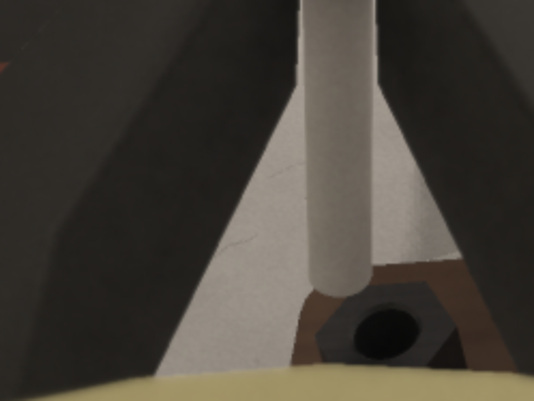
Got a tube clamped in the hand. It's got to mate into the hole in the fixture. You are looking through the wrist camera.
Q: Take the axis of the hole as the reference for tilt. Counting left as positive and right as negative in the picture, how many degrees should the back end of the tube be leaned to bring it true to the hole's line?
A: 11.7°
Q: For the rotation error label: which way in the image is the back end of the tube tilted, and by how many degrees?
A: Right, 11.7°
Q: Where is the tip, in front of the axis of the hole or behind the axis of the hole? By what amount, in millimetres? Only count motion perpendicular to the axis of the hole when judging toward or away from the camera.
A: Behind, 3.5 mm
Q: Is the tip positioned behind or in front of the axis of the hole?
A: Behind
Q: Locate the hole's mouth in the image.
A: (385, 330)
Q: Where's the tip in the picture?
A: (339, 273)
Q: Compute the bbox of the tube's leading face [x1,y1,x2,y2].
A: [307, 250, 371, 296]
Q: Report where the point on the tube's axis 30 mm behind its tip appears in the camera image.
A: (338, 62)
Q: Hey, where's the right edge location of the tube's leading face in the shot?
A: (371, 268)
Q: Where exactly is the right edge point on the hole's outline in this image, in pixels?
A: (416, 321)
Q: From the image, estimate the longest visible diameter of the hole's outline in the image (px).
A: 66 px
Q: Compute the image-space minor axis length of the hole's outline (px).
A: 48 px
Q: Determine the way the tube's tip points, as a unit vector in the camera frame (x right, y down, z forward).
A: [-0.01, 0.89, 0.46]
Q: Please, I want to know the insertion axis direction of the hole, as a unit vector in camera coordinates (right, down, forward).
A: [0.20, 0.86, 0.46]
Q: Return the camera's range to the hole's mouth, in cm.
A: 19.7 cm
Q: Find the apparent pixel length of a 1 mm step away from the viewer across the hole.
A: 6.4
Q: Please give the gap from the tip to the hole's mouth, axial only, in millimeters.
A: 7.2 mm
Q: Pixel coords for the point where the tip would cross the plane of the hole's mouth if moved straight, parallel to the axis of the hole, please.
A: (352, 318)
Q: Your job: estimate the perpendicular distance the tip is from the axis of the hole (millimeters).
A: 4.7 mm
